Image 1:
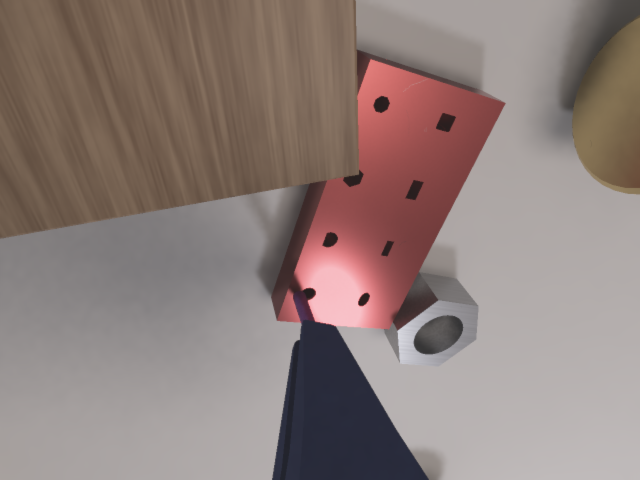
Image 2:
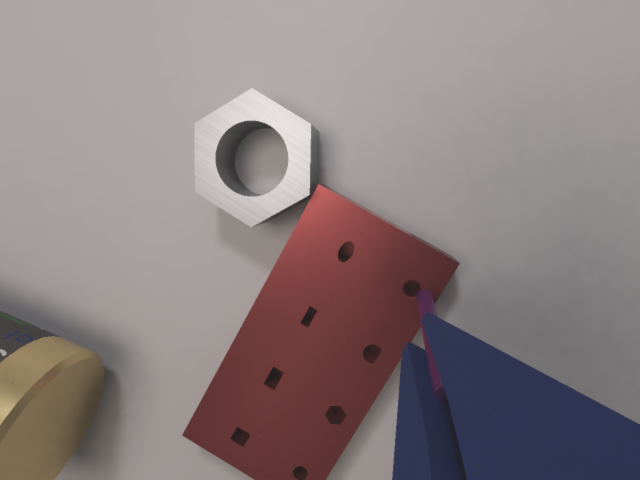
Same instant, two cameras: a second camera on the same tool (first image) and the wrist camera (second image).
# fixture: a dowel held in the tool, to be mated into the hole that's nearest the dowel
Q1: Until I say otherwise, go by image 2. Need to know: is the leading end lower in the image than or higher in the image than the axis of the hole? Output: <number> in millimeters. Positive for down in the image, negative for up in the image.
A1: 1.9
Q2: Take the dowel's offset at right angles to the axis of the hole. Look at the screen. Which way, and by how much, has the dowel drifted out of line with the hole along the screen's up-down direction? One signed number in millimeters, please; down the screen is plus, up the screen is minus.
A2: +1.9 mm
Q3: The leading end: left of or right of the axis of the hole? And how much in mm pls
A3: right, 3.8 mm
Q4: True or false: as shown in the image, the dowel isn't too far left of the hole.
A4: True
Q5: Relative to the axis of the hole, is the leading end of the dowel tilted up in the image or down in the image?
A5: up
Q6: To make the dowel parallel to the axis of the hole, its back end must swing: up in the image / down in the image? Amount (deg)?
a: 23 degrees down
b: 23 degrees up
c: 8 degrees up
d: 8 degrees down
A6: c
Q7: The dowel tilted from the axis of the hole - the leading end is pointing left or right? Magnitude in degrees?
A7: 0 degrees
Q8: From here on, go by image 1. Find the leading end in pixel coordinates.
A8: (299, 296)
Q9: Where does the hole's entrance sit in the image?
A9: (308, 294)
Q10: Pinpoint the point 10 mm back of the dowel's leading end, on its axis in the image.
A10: (304, 310)
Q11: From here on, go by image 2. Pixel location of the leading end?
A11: (424, 296)
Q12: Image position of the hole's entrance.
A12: (412, 289)
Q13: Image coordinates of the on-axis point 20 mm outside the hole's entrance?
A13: (416, 304)
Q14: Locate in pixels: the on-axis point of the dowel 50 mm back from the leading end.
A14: (442, 381)
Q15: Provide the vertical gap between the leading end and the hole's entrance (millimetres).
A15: 2.0 mm
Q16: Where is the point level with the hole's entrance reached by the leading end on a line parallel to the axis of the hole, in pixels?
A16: (423, 295)
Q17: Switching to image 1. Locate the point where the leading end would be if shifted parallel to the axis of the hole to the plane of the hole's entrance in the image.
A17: (298, 293)
